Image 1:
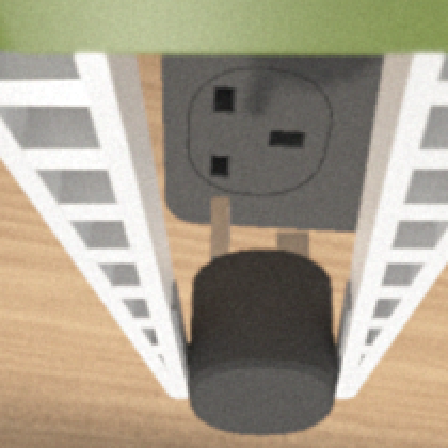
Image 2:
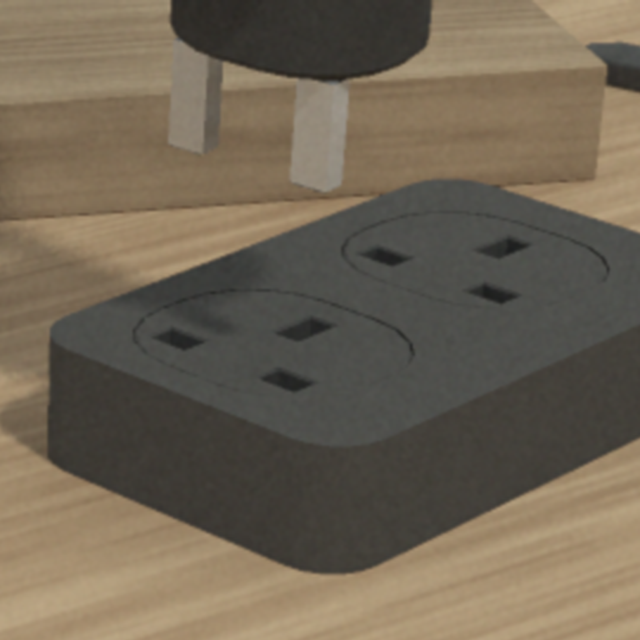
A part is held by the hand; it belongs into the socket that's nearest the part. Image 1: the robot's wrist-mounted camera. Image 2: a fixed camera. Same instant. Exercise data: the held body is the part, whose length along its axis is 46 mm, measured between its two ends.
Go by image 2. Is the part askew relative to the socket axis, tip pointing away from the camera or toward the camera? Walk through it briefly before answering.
Tip at [290, 149]
20 mm back along its center line: [299, 19]
If it were straight, that would be at [298, 18]
The difference has a component of 1.4 px toward the camera
At about 2.1 px/mm, that's 1.4 / 2.1 = 0.7 mm
Its back end leans asin(0.7 / 20) = 2° that way, so its tip points away from the camera
=> Away
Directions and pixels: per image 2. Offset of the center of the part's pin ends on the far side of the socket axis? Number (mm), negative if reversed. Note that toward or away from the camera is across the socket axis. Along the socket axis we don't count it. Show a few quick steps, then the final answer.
Image 2: tip at [290, 149], socket at [272, 341]
Image 1: tip at [262, 235], socket at [258, 137]
Let g be the gap along the axis, d the offset away from image 2's camera, and s the offset to the right in image 2
s ≈ 1.2 mm
In image 2 it looks 28.6 mm out along the axis: 0.92 g + 0.39 d = 28.6
In image 1 it looks 0.4 mm across the axis (right is positive): 0.84 d + 0.55 s = 0.4
Solving: g = 31.2 mm, d = -0.3 mm
=> -0.3
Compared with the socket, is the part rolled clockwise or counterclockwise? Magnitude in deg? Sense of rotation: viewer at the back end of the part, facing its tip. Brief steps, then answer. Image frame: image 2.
Across its tip, its midline runs from [213, 125] to [370, 173]
Matched to the socket, that would run from [219, 123] to [364, 175]
So it's rolled about 6° counterclockwise
=> Counterclockwise, 6 degrees
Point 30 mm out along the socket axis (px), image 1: [260, 228]
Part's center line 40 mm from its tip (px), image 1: [262, 379]
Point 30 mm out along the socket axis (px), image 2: [282, 155]
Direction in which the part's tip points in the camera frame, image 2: [-0.01, 0.86, 0.52]
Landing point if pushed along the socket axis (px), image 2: [280, 342]
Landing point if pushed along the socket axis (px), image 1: [260, 140]
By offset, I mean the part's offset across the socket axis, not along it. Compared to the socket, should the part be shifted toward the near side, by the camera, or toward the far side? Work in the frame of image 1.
Toward the near side, 1.1 mm.
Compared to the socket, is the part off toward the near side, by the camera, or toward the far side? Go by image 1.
Toward the far side, 1.1 mm.
